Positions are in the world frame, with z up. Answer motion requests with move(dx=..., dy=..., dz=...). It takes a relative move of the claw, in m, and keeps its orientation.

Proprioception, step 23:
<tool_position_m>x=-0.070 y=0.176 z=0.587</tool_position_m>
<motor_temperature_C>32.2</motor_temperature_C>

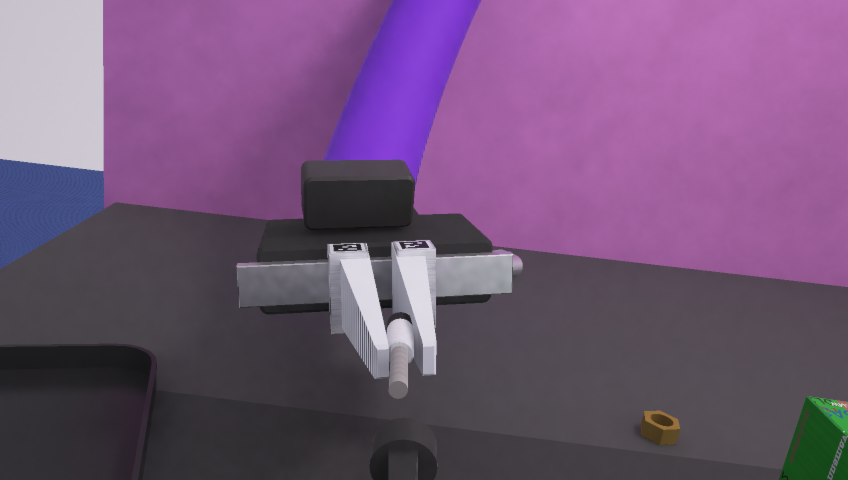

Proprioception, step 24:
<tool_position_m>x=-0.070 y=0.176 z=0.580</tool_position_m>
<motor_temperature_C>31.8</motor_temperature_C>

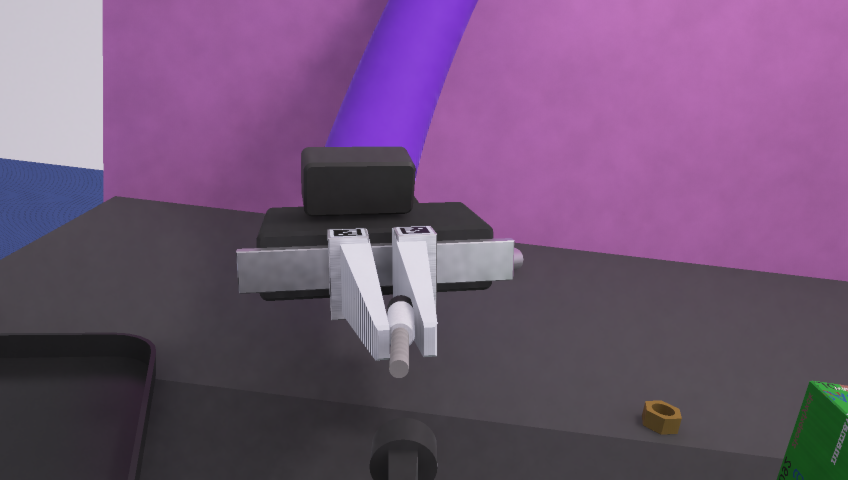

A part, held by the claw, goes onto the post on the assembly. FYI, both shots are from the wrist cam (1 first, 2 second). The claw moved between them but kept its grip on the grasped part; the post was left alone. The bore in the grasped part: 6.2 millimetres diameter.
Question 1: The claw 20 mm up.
move(dx=0.000, dy=0.000, dz=0.020)
